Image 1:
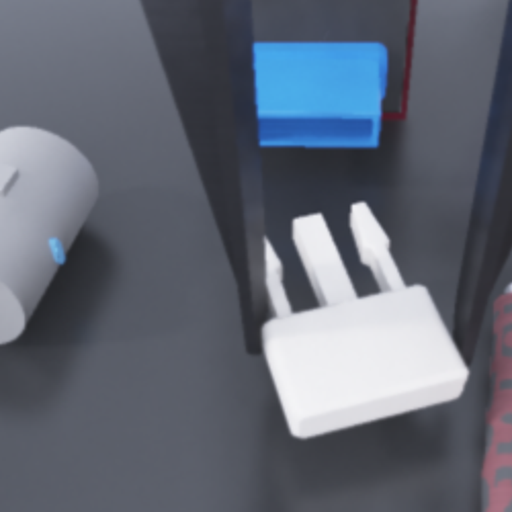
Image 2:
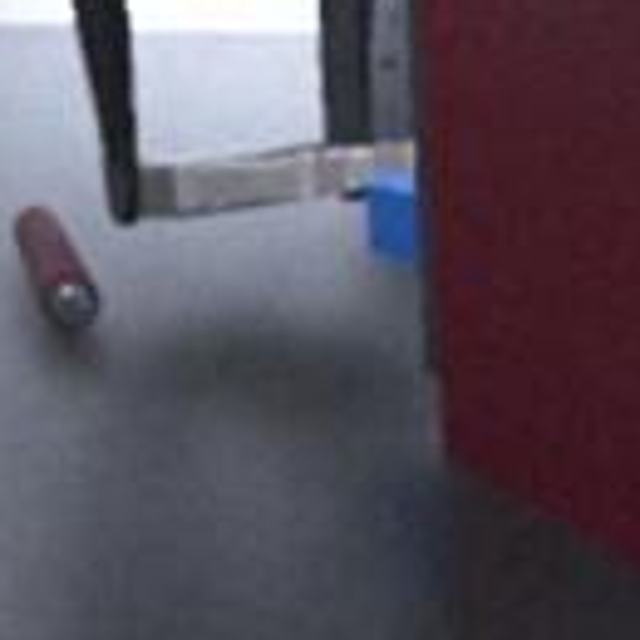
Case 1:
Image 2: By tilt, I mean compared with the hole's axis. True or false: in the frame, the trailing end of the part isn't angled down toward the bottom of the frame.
False
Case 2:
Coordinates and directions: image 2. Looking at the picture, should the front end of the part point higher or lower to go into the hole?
lower
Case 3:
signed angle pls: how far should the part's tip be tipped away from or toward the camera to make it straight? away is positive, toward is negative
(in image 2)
-16°
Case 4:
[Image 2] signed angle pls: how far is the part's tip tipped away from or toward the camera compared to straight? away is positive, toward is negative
+16°
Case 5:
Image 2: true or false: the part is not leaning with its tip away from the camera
false
